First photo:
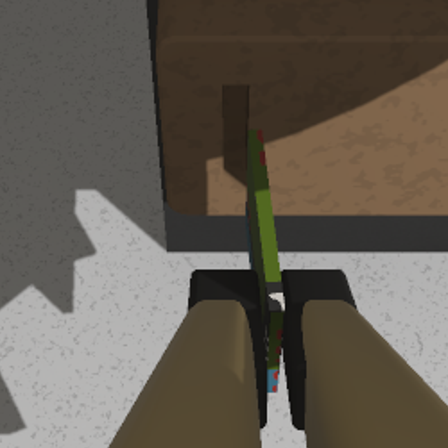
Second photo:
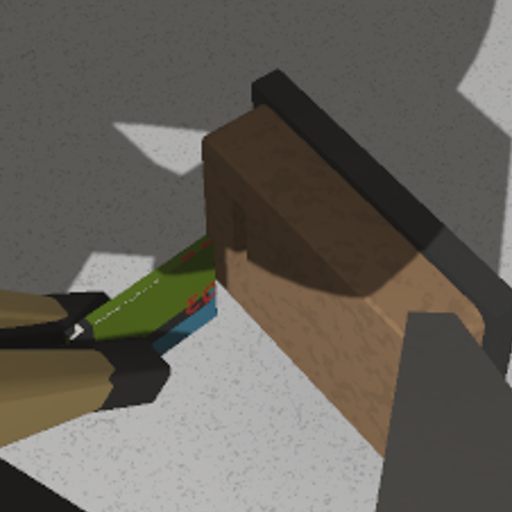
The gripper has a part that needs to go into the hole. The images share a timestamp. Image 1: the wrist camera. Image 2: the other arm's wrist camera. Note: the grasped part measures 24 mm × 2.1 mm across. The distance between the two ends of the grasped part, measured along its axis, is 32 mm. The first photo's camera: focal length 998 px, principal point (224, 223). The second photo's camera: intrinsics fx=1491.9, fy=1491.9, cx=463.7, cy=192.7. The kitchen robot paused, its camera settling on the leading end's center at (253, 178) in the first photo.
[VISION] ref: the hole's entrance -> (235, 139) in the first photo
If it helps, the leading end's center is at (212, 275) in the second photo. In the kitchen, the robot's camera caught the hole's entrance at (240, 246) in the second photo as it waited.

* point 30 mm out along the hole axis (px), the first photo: (236, 294)
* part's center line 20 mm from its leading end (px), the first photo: (265, 283)
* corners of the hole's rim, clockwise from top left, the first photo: (222, 85), (249, 85), (246, 188), (222, 188)
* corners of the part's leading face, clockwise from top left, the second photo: (206, 233), (214, 240), (217, 315), (210, 308)
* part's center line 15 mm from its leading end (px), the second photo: (149, 320)
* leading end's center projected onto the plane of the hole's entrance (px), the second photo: (249, 253)
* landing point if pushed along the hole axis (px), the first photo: (252, 137)

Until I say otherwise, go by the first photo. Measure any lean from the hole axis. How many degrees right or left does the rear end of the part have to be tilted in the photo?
4° left.

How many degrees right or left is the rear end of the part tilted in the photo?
4° right.

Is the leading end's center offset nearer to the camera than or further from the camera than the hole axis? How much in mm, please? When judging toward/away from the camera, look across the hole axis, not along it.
0.5 mm nearer

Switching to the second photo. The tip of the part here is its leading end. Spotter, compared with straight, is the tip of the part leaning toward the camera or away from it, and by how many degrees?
Away from the camera, 3°

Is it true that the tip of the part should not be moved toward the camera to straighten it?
No
